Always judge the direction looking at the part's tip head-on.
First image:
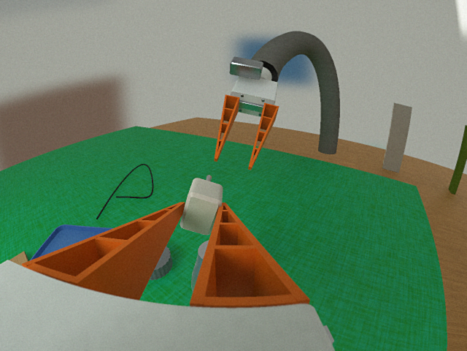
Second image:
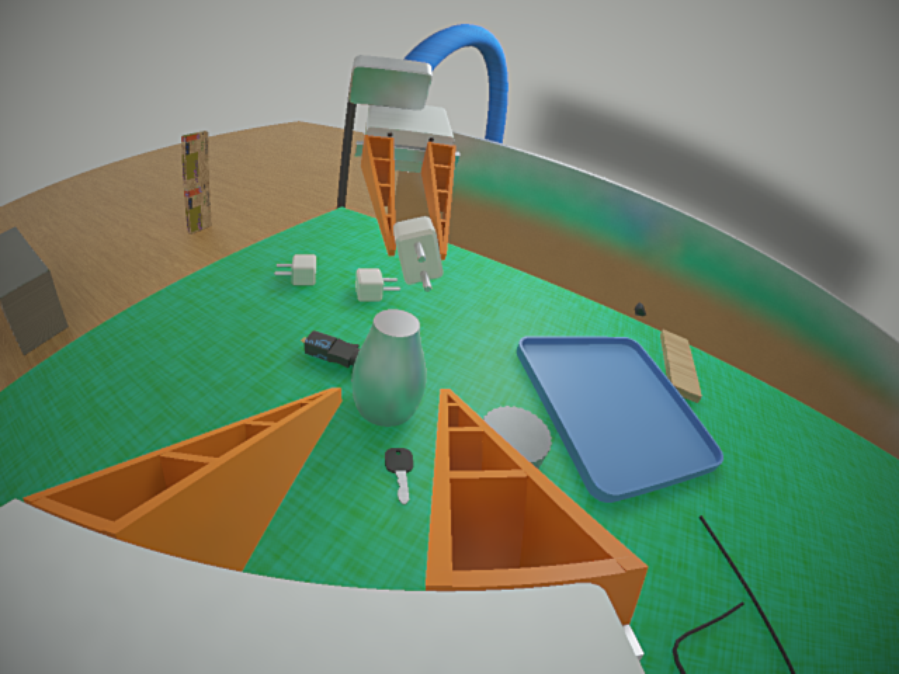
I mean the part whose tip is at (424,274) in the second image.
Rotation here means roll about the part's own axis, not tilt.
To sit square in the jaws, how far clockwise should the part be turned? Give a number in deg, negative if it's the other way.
19
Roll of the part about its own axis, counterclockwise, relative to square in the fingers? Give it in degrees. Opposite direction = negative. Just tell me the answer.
19
